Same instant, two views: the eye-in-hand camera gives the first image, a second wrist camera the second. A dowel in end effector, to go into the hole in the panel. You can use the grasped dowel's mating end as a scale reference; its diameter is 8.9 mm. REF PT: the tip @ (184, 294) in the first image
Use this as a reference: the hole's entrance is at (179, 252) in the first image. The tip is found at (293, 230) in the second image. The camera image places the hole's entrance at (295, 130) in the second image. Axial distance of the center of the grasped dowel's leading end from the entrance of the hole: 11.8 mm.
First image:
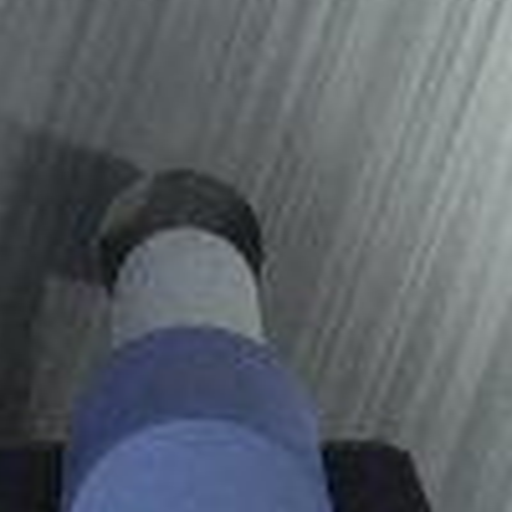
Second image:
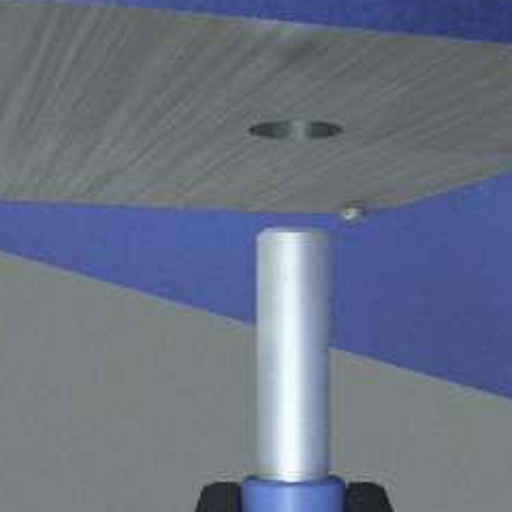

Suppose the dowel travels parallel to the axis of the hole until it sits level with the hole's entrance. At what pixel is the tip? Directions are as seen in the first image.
(182, 250)
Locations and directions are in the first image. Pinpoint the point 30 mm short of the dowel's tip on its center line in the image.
(191, 440)
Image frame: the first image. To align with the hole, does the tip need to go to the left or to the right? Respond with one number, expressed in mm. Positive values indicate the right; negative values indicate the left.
-0.2
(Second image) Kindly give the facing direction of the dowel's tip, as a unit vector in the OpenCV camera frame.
[0.00, -0.99, -0.10]
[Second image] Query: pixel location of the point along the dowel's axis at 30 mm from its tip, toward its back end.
(293, 475)
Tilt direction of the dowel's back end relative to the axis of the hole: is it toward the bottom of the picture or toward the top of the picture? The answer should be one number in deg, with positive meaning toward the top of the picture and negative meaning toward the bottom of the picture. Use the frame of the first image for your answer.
0
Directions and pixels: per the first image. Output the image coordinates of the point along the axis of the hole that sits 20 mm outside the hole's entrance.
(182, 331)
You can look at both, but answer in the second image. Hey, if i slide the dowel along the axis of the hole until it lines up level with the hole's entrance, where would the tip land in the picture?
(293, 130)
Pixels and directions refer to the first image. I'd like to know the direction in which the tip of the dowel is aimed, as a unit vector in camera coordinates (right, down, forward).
[0.00, -0.30, 0.96]
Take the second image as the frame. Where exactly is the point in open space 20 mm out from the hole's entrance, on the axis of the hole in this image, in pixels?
(295, 298)
